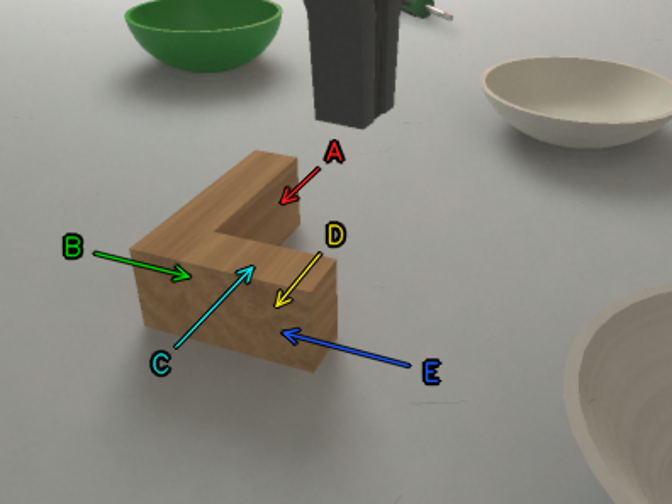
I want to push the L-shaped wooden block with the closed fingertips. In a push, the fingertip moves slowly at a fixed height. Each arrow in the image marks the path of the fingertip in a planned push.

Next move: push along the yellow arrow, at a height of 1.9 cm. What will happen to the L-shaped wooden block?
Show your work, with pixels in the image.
The push goes from [319, 253] to [276, 305].
In the image, it goes mostly down.
The center of mass is at [238, 255]. Projected to the push's height, it's at [237, 248].
The push's line passes right of the center of mass.
Pushing down, right of the center of mass, turns it clockwise.
Answer: It slides, and turns clockwise by about 25° (seen from above).
